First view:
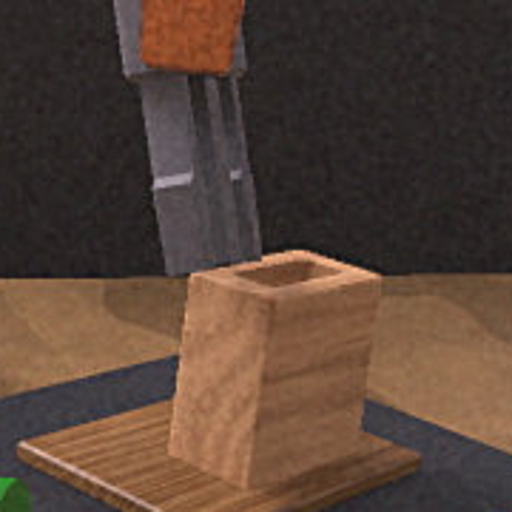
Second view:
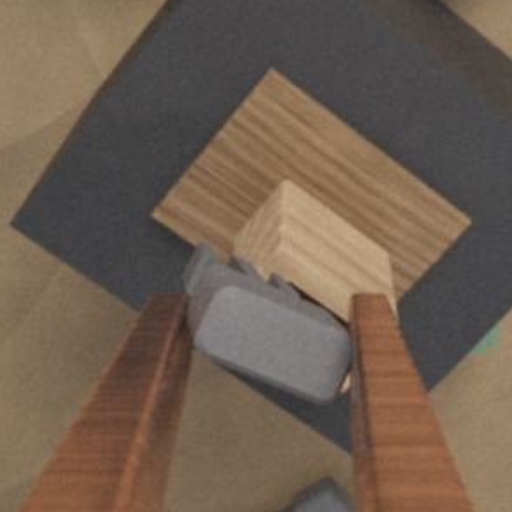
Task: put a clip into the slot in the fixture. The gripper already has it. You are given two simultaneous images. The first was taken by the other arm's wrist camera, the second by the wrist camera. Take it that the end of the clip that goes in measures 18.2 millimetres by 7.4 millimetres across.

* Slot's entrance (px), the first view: [289, 272]
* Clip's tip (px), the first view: [216, 268]
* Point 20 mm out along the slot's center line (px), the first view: [306, 151]
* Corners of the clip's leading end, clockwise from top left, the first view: [166, 276], [222, 266], [263, 260], [209, 270]
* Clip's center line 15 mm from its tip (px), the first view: [202, 169]
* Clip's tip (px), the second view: [231, 276]
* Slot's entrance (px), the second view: [311, 323]
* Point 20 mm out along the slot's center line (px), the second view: [311, 386]
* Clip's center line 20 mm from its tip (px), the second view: [249, 303]
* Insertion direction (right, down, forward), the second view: [0.00, -0.33, 0.94]
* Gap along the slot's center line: 3 mm
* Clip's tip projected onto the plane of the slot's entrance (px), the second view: [233, 267]
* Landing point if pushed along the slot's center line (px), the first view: [213, 287]

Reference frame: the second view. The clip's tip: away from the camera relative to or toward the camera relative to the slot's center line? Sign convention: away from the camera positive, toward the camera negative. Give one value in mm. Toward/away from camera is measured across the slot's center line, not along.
-10

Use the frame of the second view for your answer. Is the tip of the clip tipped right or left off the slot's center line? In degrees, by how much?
11.6° left

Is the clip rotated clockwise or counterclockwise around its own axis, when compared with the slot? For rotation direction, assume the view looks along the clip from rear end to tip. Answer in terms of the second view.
Counterclockwise

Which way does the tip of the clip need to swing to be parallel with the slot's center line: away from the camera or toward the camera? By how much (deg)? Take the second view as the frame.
17.1° toward

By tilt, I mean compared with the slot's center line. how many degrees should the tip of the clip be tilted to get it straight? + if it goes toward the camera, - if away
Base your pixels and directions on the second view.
+17.1°

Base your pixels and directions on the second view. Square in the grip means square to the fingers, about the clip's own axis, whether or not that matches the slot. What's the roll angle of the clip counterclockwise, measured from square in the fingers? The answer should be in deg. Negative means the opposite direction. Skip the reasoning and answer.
-26.1
